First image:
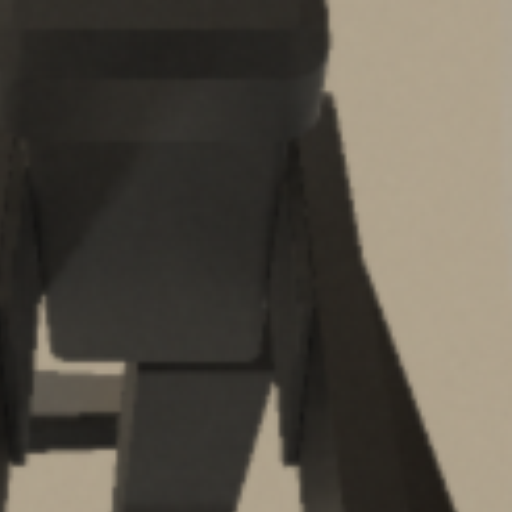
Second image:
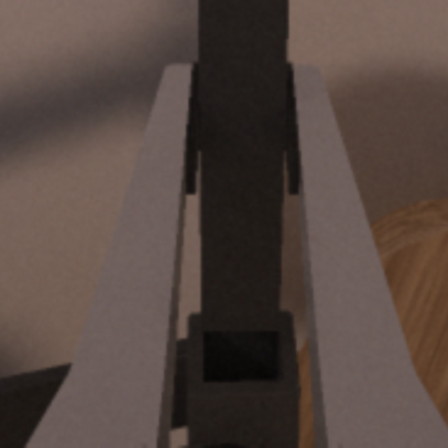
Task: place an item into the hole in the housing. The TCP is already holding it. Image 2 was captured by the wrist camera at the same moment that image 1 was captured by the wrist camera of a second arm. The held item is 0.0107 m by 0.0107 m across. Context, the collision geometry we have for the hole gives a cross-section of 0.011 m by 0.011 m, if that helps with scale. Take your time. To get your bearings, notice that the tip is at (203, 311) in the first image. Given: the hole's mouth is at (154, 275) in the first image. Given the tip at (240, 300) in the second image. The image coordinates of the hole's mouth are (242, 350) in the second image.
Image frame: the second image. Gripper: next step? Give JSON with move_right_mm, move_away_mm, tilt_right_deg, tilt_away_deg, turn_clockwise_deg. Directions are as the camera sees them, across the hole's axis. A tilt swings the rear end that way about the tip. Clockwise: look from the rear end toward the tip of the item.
{"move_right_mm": 0.3, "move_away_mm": -3.8, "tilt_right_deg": 0, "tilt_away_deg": 3, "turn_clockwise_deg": -2}
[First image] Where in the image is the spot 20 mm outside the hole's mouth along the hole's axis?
(154, 396)
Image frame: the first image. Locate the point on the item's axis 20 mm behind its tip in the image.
(183, 422)
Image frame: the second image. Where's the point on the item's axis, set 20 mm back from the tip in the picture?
(241, 190)
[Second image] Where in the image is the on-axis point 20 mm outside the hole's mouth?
(242, 234)
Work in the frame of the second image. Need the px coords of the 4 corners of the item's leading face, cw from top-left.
(203, 271), (277, 271), (279, 331), (201, 330)
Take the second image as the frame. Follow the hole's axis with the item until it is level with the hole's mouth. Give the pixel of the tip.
(240, 329)
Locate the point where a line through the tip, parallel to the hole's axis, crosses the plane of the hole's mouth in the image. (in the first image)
(205, 276)
